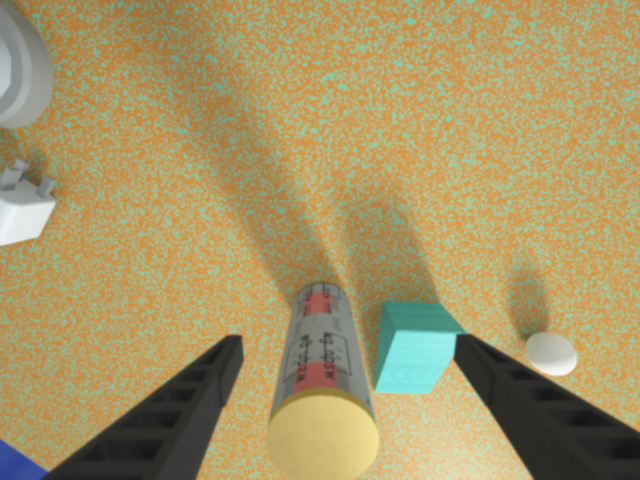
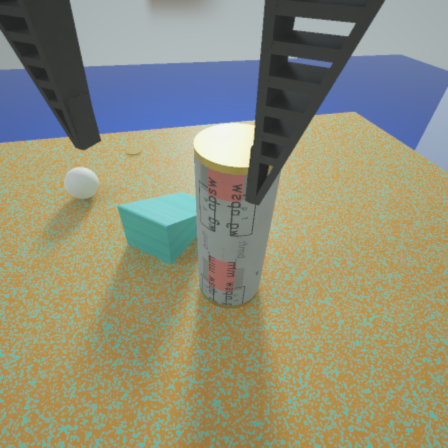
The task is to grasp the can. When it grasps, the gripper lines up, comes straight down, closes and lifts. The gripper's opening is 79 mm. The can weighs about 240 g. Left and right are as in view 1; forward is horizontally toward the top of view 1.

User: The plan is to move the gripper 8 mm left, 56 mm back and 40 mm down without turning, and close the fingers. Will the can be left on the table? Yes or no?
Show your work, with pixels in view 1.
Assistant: Open fingertips: [254, 391] and [395, 390]
Their height above the table: 106 mm
Way in: clear.
The fingers overlap it by 28 mm from their tips.
Width at the pads: 52 mm
Once gripped, the pads press on it head-on.
Weight: about 240 g
Center of mass: [321, 353], 4 mm horizontally from the middle of where it's gripped
The pads can hold that.
Answer: No
